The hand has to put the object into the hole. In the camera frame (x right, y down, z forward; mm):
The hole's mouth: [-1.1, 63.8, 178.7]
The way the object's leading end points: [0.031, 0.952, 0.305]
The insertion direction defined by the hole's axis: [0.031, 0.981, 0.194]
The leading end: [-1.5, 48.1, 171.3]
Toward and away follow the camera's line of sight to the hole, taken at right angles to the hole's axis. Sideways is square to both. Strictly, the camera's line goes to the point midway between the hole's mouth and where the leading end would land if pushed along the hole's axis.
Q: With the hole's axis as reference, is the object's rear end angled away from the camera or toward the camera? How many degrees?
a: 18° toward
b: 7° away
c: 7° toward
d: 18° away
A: c
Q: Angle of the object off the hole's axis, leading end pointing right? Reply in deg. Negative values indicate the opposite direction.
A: 0
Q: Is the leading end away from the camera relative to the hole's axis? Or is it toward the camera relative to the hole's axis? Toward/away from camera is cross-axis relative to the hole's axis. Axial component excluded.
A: toward
